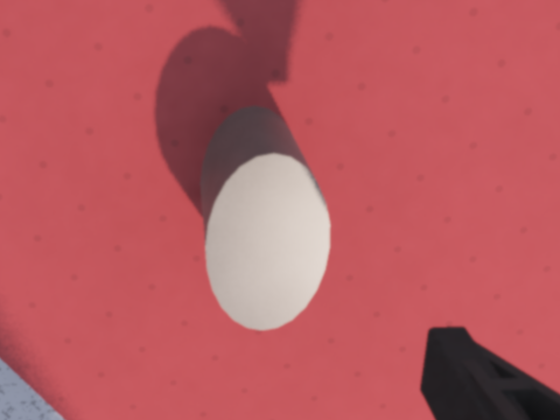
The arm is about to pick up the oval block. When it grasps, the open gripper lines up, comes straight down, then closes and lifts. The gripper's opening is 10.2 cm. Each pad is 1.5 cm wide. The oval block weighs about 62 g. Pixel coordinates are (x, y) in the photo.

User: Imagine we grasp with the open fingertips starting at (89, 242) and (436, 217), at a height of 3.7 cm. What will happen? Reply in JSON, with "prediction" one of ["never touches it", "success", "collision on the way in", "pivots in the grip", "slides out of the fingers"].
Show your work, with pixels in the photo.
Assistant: Way in: clear.
The fingers overlap it by 0.7 cm from their tips.
Width at the pads: 3.4 cm
Once gripped, the pads press on it head-on.
Weight: about 62 g
Center of mass: (258, 211), 0.2 cm horizontally from the middle of where it's gripped
The pads can hold that.
Answer: {"prediction": "success"}
